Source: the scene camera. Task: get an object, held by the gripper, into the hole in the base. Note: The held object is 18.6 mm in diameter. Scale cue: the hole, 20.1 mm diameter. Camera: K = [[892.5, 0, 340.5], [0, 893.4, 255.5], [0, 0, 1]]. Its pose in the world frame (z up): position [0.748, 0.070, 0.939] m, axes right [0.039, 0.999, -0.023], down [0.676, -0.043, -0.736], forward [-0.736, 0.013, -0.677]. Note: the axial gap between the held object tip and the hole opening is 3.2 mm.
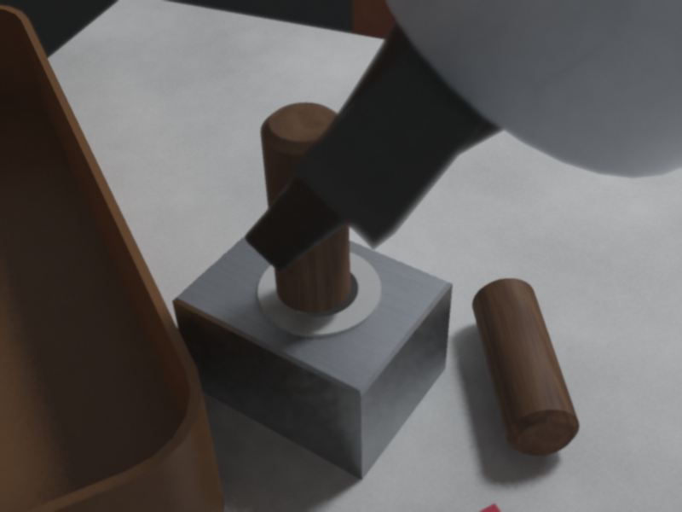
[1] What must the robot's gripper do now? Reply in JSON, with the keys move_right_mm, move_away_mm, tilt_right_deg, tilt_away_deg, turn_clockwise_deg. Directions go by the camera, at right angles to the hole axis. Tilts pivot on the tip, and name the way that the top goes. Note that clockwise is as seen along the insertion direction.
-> {"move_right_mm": 1.5, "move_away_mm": 4.2, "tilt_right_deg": 0, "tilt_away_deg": 0, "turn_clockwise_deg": 0}
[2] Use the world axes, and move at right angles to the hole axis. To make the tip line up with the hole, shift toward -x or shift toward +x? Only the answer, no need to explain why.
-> -x
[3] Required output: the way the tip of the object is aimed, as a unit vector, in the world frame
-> [0.00, 0.00, -1.00]
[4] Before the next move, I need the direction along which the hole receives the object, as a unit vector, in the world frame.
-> [0.00, 0.00, -1.00]
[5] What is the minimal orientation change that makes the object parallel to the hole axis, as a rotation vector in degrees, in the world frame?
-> [0, 0, 0]
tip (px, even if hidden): (313, 291)
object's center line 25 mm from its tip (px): (309, 214)
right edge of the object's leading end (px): (342, 289)
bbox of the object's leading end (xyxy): [284, 271, 342, 312]
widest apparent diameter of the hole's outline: 78 px
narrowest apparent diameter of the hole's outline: 55 px
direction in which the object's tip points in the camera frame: [0.02, 0.74, 0.68]
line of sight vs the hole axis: 45.4°
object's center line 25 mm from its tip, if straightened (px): (309, 214)
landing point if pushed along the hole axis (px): (314, 300)
